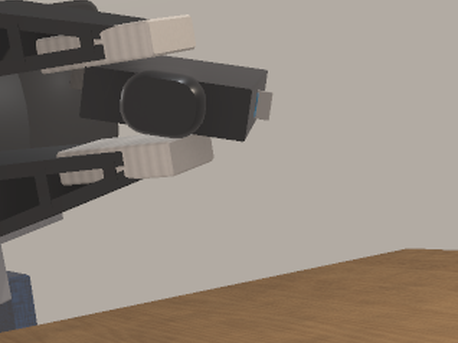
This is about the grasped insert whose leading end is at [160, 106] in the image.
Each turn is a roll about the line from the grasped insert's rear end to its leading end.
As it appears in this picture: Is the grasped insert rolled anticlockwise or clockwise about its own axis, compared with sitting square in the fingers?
clockwise
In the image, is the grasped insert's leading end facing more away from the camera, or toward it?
toward
